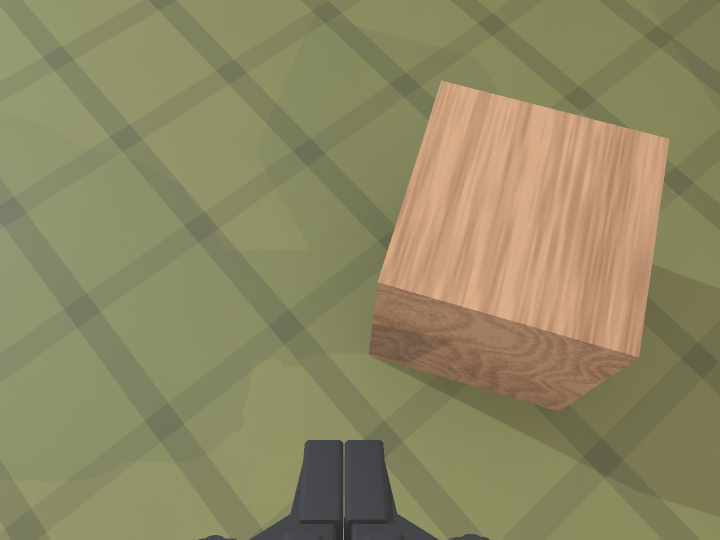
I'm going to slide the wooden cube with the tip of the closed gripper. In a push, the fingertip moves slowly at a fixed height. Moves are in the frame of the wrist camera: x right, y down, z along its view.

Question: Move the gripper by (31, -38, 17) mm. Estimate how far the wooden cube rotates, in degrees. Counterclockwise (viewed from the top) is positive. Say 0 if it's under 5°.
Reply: 0

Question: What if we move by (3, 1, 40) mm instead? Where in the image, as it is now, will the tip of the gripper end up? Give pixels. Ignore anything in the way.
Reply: (357, 433)

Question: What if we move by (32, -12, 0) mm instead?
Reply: (495, 416)
